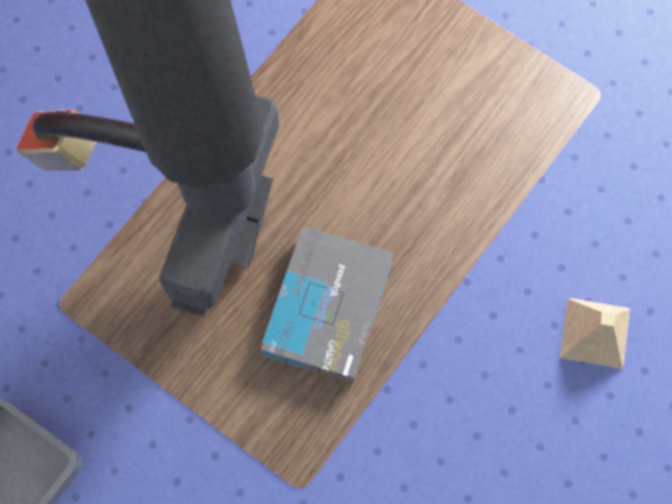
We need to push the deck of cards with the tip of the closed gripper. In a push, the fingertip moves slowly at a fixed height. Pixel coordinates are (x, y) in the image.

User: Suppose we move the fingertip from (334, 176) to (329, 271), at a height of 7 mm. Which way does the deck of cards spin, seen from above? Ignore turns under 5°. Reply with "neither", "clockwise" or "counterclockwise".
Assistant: neither
